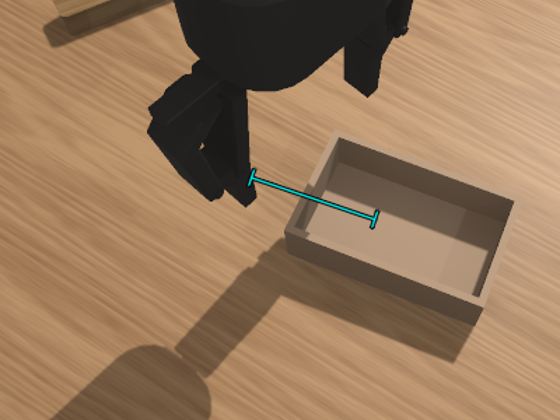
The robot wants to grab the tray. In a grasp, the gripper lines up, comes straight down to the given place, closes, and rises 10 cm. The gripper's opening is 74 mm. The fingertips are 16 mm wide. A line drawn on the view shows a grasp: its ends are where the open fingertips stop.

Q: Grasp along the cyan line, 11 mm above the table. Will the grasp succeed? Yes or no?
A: Yes
